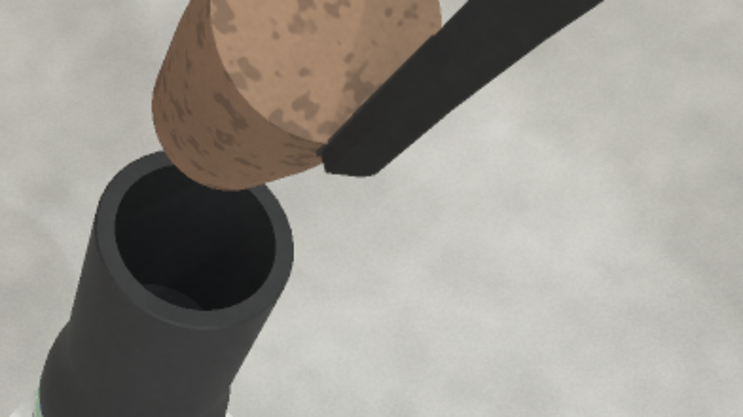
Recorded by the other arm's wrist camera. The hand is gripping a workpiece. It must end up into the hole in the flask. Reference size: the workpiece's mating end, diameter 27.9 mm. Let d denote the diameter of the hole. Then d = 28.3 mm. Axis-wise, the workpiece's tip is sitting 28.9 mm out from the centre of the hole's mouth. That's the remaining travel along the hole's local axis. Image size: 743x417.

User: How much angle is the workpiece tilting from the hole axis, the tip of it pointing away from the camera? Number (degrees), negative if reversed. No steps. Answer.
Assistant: +18
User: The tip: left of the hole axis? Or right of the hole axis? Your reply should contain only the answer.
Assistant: left
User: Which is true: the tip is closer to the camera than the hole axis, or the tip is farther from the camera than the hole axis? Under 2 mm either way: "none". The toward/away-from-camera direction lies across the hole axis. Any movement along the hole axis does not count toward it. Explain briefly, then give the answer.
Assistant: Tip at (226, 112), hole at (196, 236)
Gap along the axis ≈ 28.9 mm
Pushed straight in, it lands at (188, 214)
Its miss has a component of 16.8 px farther from the camera
Scale that way ≈ 4.97 px/mm
Offset = 16.8 / 4.97 = 3.4 mm
So: farther
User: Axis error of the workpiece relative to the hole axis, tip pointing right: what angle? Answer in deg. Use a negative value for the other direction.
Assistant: -10
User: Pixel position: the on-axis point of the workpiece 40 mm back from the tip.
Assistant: (320, 25)
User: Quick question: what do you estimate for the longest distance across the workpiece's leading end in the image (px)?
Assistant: 159 px
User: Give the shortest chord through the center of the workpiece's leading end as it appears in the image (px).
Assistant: 143 px
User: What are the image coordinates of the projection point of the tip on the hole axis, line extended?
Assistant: (235, 136)
